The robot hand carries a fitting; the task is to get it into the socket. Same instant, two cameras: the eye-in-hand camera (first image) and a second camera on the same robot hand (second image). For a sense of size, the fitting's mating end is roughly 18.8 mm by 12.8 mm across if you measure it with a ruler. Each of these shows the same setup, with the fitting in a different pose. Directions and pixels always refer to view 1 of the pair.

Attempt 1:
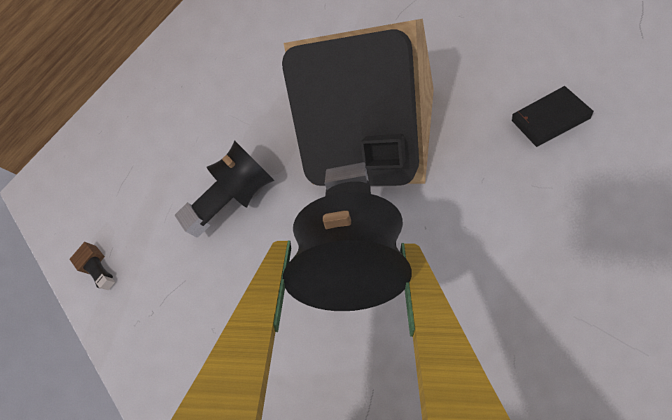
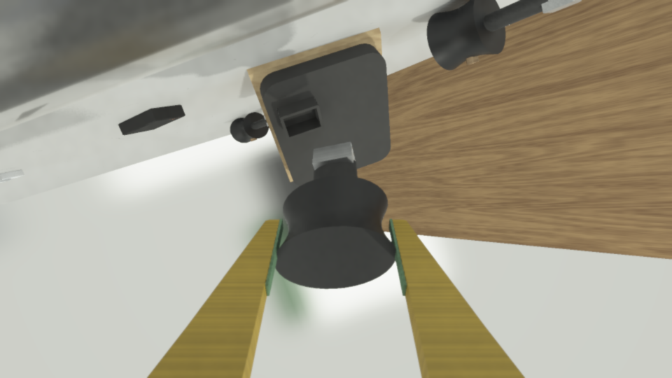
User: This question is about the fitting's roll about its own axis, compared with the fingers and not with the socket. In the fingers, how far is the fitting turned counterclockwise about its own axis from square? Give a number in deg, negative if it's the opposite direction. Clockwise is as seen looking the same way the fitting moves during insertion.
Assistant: 13
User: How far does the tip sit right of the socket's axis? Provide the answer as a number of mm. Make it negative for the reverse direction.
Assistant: -8.7
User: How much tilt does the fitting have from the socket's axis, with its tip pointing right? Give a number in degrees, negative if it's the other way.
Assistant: -18
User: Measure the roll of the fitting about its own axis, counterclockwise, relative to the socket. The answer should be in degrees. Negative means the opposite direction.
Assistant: 2
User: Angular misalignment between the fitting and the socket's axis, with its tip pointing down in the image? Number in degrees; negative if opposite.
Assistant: -7
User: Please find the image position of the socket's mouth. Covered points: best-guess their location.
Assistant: [381, 154]

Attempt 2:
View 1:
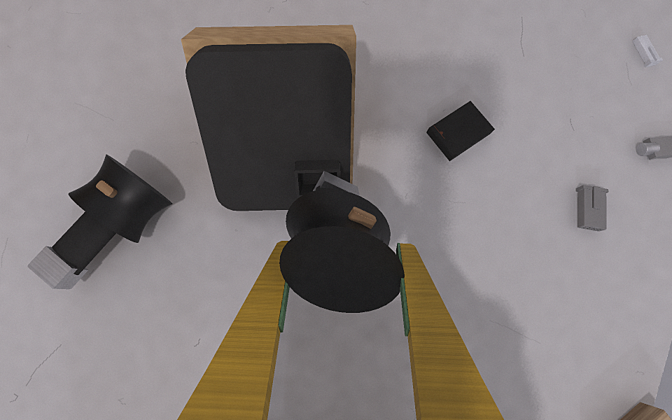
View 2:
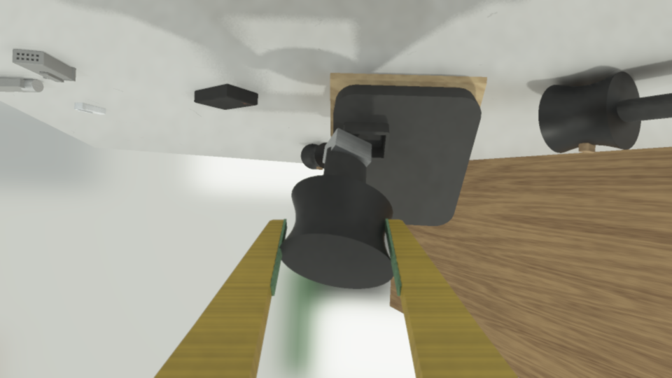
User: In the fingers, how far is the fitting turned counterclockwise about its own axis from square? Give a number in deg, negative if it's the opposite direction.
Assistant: -28
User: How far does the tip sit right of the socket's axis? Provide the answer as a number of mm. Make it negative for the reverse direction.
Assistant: 8.4
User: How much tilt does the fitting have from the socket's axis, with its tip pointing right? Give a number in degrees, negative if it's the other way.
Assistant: -1
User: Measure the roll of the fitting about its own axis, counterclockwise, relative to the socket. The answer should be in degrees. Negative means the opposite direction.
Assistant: -29
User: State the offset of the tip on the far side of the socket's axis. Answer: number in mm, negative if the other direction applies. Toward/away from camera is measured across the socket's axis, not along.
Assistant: 1.8
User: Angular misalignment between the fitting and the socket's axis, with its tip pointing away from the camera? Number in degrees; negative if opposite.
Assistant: 9
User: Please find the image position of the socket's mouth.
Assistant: [317, 184]

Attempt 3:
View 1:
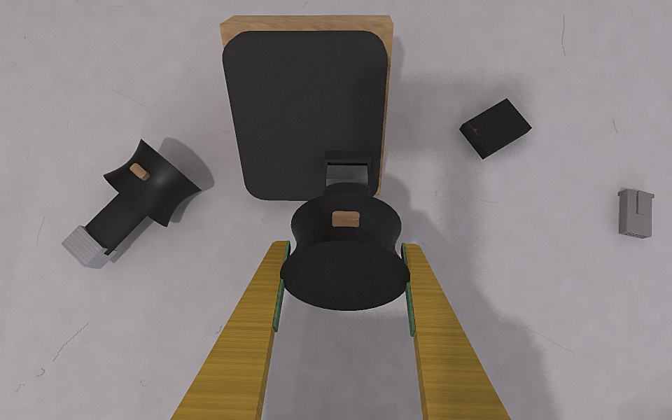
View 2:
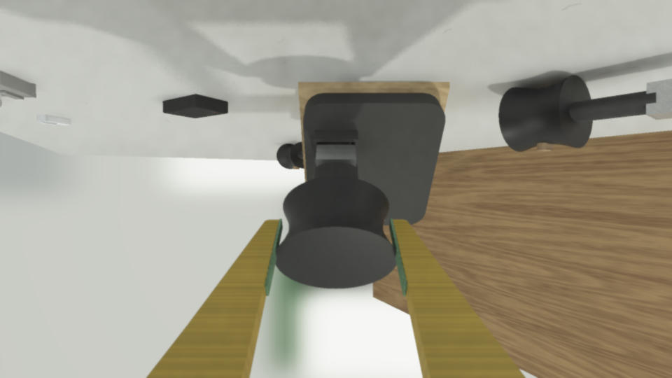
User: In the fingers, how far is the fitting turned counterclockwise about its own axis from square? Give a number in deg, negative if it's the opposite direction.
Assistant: 0
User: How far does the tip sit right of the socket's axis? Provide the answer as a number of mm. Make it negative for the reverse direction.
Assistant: 0.0
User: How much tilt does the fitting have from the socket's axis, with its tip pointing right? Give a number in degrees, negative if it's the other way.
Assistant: 0
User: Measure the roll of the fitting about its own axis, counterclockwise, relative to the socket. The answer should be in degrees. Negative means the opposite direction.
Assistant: 0
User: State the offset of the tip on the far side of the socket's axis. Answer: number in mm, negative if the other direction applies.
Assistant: 0.0
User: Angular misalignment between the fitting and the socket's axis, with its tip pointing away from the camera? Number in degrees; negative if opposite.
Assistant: 0
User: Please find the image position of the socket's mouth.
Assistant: [347, 174]

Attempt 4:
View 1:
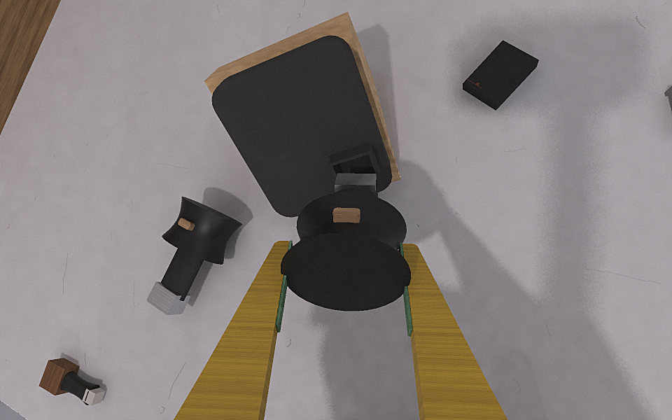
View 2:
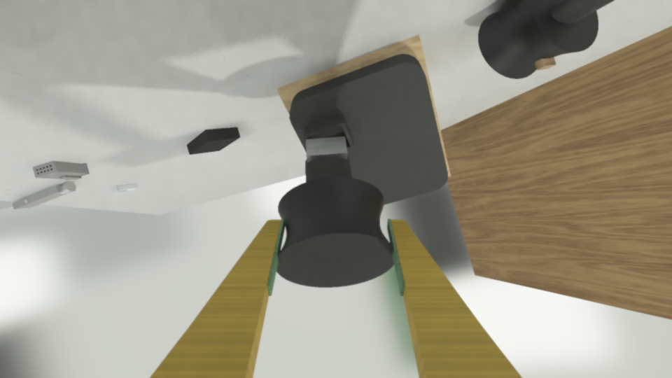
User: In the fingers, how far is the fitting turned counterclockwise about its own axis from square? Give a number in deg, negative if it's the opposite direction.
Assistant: 2
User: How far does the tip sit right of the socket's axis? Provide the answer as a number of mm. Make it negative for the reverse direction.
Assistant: 1.0
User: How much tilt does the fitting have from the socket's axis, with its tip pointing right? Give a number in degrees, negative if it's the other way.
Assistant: 4
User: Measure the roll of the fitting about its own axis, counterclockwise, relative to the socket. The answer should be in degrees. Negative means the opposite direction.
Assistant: -19
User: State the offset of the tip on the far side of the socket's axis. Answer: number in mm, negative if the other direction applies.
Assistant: 2.5
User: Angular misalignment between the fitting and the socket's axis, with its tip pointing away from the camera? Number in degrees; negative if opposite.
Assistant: 5
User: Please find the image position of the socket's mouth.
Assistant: [354, 170]

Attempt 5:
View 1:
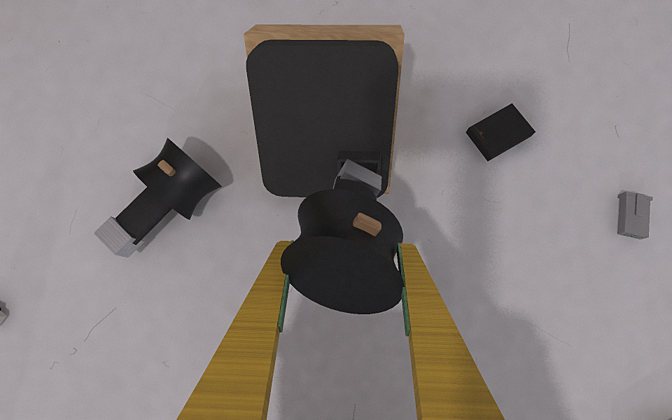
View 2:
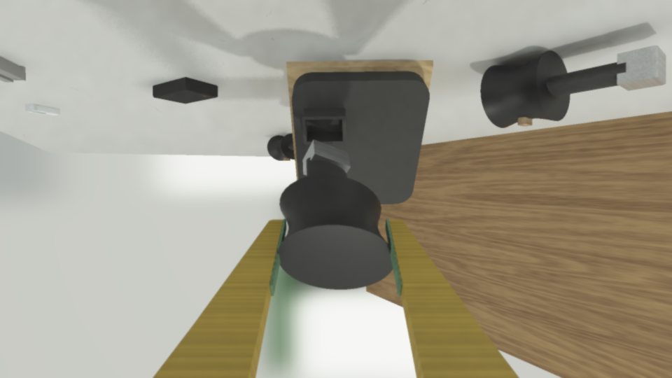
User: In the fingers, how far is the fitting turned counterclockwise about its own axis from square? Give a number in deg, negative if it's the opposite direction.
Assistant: -27
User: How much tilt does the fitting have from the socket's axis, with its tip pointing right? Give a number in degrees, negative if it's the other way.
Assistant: 4
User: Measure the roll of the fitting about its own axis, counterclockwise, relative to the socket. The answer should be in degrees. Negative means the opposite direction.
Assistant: -27
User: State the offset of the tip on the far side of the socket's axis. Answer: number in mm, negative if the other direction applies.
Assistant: -6.2
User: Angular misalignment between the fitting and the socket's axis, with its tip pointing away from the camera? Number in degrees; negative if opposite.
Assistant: 0
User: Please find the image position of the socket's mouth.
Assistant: [358, 173]
